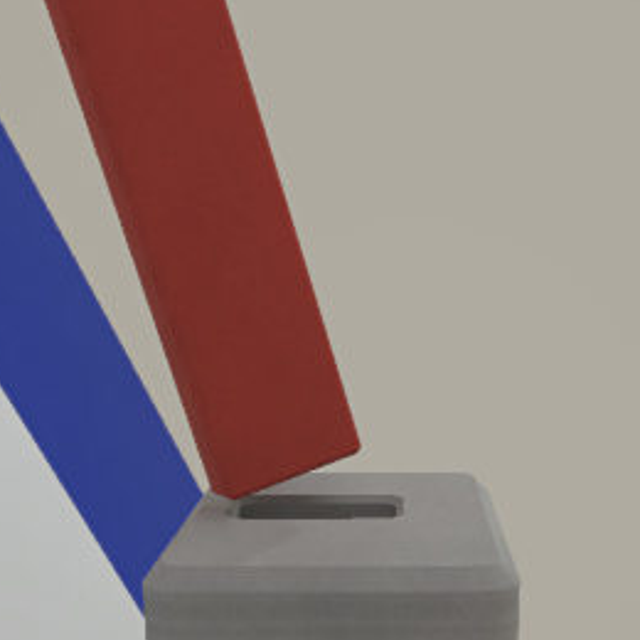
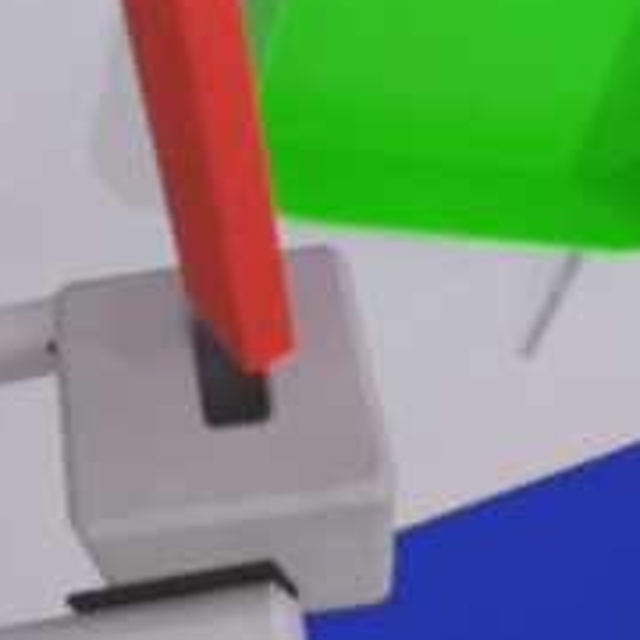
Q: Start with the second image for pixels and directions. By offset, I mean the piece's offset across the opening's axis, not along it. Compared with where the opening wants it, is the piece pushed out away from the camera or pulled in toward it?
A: Pushed out
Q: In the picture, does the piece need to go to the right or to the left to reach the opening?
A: It needs to go to the left.
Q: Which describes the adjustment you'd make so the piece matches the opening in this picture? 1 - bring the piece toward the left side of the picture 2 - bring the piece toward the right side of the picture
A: 1
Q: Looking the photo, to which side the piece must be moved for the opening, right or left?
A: Left
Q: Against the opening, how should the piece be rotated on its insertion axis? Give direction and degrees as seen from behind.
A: Clockwise 25°
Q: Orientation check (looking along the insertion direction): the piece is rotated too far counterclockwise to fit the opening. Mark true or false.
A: True
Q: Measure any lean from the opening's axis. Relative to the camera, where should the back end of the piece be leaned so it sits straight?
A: Toward the camera
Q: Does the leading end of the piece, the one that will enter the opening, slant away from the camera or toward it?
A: toward
